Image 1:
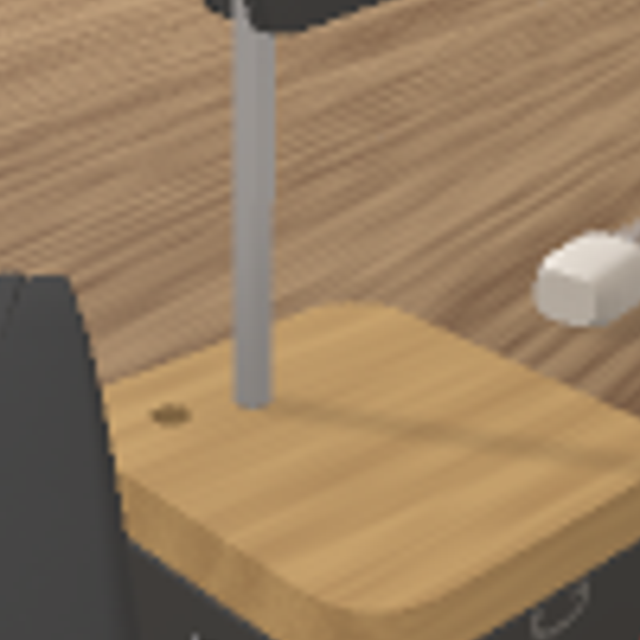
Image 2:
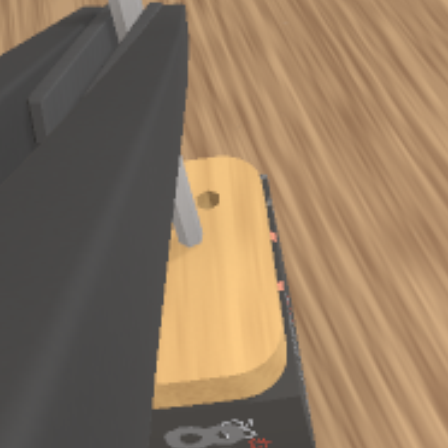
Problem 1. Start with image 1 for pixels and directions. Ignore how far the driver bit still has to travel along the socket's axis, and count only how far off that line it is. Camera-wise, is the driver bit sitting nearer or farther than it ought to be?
farther
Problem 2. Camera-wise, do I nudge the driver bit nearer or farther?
nearer
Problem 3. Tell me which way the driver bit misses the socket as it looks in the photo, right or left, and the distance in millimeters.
Right, 9 millimeters
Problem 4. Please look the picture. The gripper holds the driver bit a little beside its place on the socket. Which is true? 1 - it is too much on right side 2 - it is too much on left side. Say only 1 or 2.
1
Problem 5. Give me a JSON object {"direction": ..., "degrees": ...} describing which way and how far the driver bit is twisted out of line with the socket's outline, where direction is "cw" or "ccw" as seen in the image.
{"direction": "cw", "degrees": 9}
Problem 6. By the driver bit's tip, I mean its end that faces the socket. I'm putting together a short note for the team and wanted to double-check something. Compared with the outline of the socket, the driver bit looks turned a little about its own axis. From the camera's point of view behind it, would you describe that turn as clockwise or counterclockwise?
Clockwise
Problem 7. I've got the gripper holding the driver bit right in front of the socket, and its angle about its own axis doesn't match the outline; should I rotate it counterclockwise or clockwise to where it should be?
Rotate it 9° counterclockwise.
